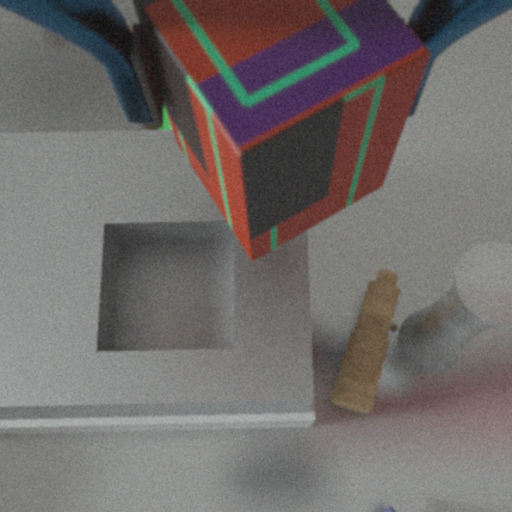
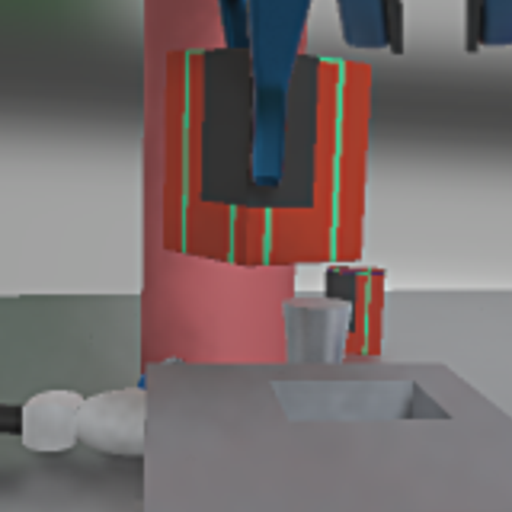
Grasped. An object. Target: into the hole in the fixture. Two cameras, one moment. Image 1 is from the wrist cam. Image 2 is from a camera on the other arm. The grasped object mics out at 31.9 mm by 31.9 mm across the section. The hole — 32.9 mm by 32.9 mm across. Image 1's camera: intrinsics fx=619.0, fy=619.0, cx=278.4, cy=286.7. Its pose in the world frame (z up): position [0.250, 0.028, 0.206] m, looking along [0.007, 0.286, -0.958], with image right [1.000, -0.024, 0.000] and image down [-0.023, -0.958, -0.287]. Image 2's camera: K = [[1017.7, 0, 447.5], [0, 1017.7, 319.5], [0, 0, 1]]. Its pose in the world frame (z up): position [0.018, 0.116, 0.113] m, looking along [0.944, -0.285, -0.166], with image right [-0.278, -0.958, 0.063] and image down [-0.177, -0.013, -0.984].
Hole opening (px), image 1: [167, 284]
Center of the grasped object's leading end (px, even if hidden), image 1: [278, 165]
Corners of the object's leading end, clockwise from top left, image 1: [179, 144], [300, 79], [379, 187], [253, 259]
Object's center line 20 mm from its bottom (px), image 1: [278, 113]
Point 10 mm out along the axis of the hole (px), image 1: [159, 271]
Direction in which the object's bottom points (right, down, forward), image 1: [0.00, 0.29, 0.96]
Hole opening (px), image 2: [357, 399]
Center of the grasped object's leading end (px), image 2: [262, 255]
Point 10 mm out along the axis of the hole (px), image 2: [359, 352]
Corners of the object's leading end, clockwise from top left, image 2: [165, 249], [276, 246], [358, 261], [246, 266]
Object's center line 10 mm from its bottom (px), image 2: [264, 211]
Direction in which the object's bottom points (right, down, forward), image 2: [-0.06, 0.98, 0.17]
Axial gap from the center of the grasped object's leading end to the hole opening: 27 mm
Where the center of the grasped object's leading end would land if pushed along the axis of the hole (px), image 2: [258, 369]
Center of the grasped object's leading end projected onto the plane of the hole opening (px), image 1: [278, 215]

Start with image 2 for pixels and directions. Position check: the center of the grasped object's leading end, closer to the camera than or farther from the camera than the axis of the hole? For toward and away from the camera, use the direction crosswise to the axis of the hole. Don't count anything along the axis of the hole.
Farther

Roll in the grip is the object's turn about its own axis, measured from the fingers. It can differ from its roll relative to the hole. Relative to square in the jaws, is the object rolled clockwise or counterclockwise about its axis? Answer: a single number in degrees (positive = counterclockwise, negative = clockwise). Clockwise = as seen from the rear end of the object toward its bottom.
+30

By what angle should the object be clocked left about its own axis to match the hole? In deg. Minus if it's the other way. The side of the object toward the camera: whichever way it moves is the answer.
+30

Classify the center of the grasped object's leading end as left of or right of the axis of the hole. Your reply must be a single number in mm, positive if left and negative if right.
+22

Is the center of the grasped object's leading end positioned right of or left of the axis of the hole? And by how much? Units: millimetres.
22 mm left

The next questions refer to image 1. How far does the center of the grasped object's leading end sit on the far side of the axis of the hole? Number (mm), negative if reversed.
+11

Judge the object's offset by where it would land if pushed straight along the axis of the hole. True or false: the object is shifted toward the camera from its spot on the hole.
False

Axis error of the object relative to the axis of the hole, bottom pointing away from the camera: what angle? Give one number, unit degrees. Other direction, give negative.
0
